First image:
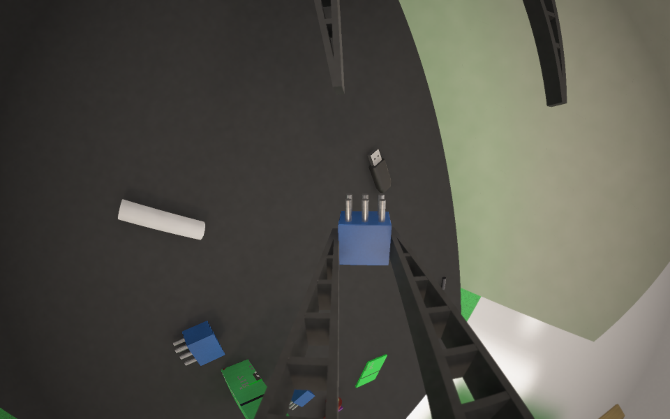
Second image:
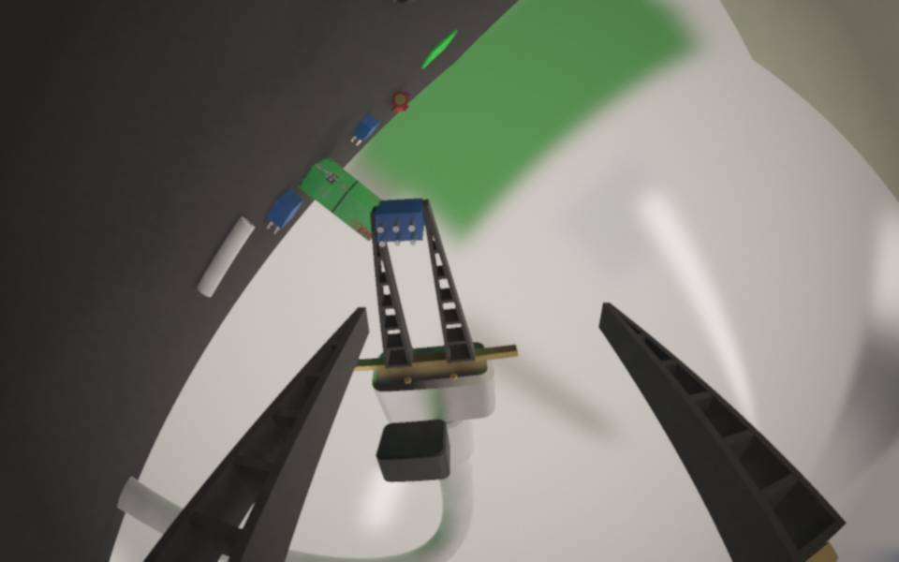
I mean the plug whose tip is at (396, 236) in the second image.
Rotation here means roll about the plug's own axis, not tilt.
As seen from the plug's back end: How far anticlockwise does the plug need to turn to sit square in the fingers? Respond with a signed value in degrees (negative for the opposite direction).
-4.8
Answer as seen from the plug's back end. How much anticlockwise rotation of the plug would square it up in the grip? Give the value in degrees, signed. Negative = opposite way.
-4.8
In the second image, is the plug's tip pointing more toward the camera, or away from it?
Toward
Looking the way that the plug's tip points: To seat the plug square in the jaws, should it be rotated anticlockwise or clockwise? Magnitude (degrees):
Clockwise, 4.8 degrees
